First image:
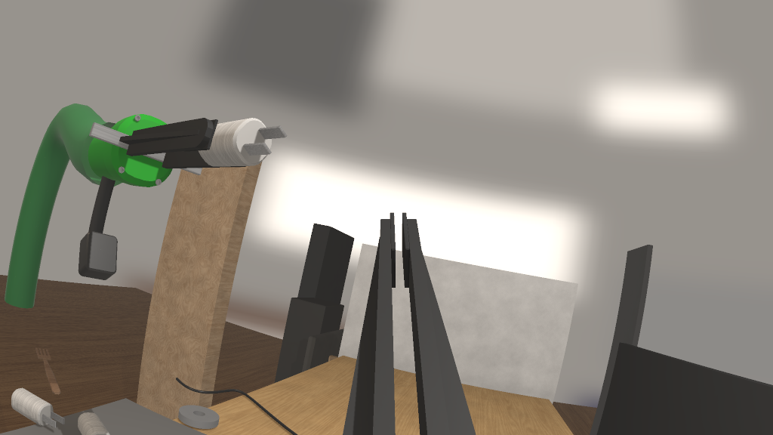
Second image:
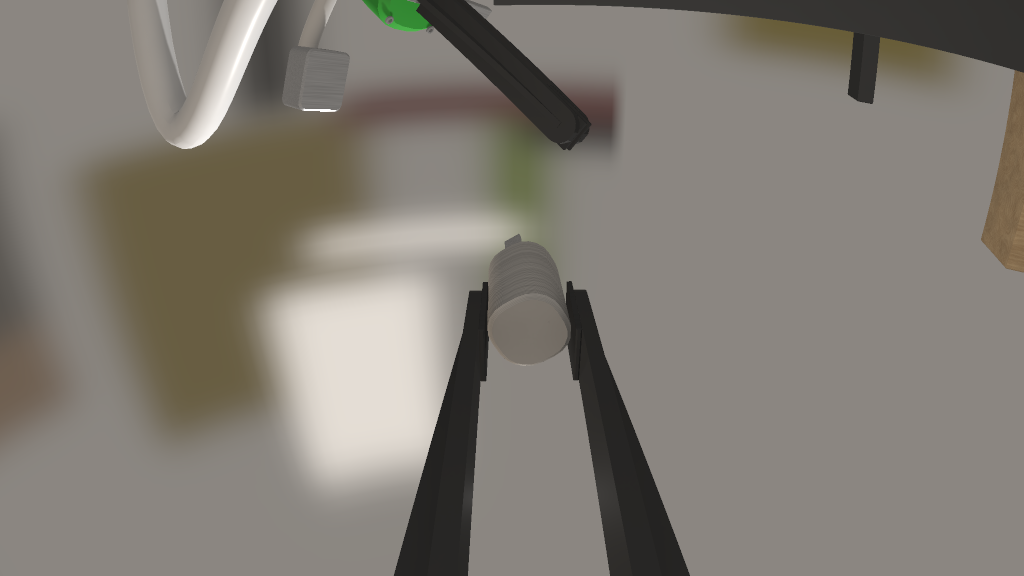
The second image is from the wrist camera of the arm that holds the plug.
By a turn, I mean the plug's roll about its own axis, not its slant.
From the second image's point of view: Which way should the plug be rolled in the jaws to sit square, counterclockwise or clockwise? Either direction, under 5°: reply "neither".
clockwise
